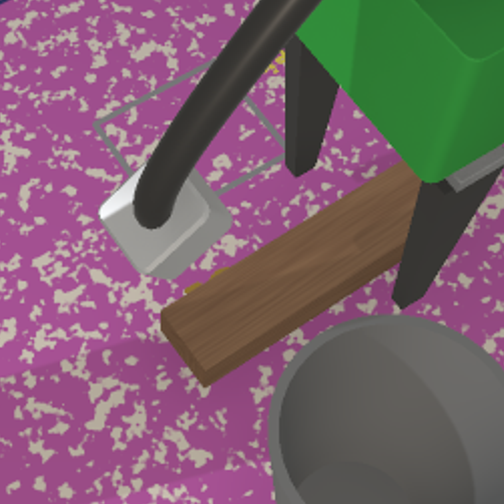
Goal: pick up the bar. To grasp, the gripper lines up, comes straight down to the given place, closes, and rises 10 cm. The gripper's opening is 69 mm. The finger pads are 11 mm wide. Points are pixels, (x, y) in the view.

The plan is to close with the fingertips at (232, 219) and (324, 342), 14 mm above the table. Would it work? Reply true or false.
true
